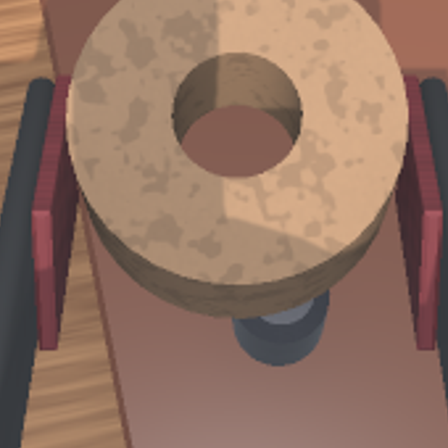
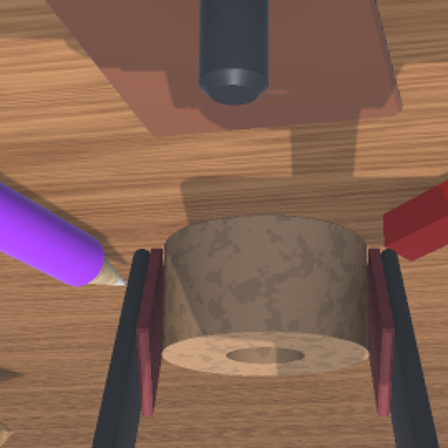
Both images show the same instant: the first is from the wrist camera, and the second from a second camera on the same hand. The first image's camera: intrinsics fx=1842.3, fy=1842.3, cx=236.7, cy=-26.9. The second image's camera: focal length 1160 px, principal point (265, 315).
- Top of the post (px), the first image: (281, 291)
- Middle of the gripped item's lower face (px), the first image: (237, 162)
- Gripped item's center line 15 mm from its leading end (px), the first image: (237, 126)
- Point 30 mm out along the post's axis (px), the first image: (287, 238)
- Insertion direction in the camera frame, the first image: [0.00, 0.35, 0.94]
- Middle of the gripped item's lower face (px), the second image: (265, 247)
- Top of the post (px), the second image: (233, 95)
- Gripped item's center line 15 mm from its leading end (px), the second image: (265, 330)
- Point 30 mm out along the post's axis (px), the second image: (232, 262)
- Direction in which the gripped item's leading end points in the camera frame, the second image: [0.00, -0.97, 0.25]
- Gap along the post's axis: 24.2 mm
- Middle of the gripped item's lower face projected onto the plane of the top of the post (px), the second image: (265, 119)
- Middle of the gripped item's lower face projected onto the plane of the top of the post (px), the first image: (237, 211)

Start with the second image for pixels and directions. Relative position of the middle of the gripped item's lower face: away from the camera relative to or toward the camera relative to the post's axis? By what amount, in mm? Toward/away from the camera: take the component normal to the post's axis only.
Away, 9.9 mm

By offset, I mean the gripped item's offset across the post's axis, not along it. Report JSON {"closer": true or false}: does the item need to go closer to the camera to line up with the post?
{"closer": true}

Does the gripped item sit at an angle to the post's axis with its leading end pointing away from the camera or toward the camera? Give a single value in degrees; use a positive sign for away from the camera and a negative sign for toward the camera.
0

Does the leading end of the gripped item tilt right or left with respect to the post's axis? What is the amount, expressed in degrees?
0 deg
